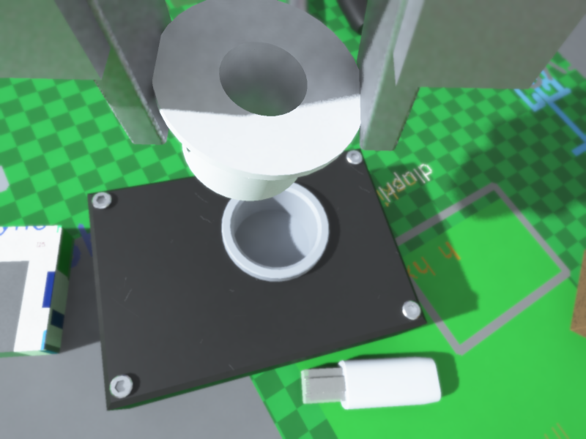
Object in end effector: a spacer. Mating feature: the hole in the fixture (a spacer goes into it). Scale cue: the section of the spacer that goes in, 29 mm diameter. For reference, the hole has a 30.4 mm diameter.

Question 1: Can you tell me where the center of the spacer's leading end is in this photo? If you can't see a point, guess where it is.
(245, 143)

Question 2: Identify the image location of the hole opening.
(276, 225)

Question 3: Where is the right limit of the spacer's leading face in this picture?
(305, 157)

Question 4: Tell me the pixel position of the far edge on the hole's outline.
(281, 188)

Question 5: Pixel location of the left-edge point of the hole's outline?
(234, 219)

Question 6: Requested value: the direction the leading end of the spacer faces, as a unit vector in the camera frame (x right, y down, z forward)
[-0.23, 0.34, 0.91]

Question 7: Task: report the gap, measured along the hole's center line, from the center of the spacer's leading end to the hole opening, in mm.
53.1 mm

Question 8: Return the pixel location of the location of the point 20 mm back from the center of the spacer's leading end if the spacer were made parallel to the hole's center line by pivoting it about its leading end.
(249, 84)

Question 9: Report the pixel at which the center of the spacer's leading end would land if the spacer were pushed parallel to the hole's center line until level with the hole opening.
(241, 229)

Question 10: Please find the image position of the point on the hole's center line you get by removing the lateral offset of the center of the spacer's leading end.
(297, 140)

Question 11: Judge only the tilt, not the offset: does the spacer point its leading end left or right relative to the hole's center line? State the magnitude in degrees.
left, 7°

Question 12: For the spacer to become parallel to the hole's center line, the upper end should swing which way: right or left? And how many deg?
left, 7°

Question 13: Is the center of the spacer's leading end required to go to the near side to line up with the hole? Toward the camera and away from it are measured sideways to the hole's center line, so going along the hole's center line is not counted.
no

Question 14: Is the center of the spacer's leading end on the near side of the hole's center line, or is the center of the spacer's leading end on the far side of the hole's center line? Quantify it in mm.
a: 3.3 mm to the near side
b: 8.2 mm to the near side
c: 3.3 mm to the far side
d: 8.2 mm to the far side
a

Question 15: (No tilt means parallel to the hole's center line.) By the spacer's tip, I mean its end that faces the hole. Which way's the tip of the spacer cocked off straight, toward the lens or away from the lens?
Away

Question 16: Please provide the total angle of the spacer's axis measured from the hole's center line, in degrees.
7°

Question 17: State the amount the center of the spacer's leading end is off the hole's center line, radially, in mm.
12.4 mm
